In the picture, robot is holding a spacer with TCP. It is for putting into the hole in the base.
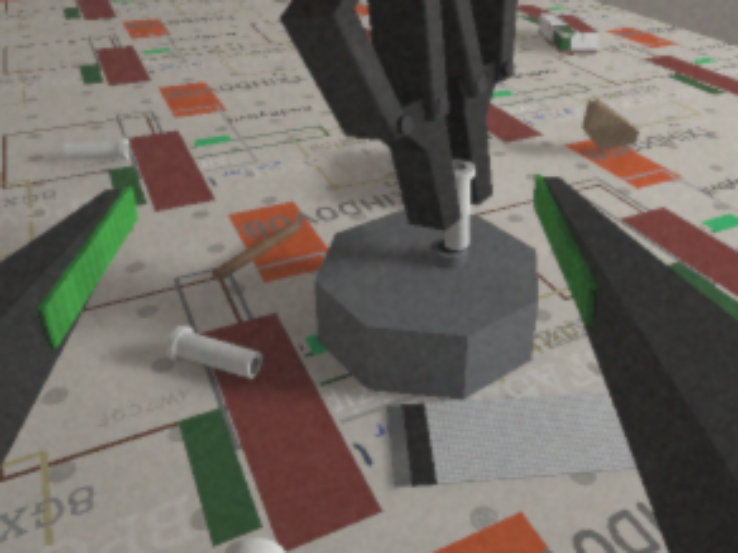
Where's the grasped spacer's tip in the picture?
[456, 243]
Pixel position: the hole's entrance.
[448, 246]
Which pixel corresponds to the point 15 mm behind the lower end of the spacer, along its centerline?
[457, 199]
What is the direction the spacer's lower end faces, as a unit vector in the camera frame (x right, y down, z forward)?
[0.01, 0.88, 0.47]
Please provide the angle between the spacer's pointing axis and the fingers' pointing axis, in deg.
11°
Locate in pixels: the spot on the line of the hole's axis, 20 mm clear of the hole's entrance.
[451, 186]
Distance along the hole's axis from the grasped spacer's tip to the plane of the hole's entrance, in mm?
1.2 mm
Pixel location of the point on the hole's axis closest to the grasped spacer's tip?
[448, 243]
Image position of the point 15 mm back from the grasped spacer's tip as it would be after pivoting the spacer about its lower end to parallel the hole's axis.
[458, 198]
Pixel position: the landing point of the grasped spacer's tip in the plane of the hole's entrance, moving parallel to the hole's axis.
[456, 246]
